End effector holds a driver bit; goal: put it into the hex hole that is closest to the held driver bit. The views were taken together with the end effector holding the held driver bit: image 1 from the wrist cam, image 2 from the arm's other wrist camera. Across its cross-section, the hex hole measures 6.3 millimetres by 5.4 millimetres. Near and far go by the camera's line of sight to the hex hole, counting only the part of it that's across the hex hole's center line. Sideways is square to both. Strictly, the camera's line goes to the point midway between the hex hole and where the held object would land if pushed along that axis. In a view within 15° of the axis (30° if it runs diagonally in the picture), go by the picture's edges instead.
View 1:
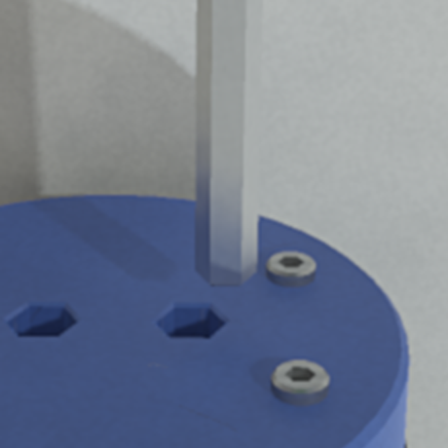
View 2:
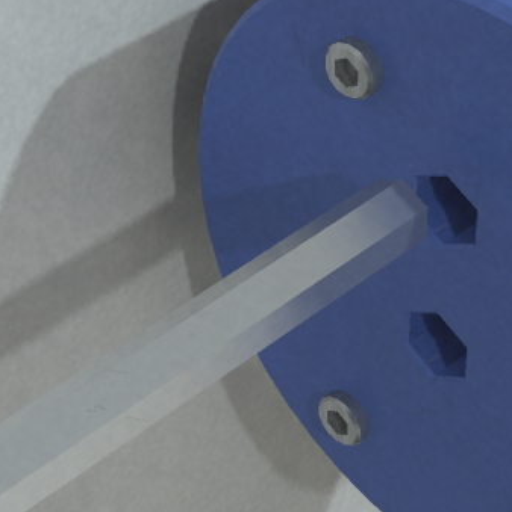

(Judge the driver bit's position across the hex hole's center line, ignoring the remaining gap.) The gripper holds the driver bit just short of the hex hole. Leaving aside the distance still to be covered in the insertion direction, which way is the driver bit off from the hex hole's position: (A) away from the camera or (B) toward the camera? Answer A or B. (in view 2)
B

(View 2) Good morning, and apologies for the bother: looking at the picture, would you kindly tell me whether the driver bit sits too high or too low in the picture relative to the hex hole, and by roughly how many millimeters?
Too high, by 1.8 mm

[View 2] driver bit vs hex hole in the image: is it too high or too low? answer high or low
high
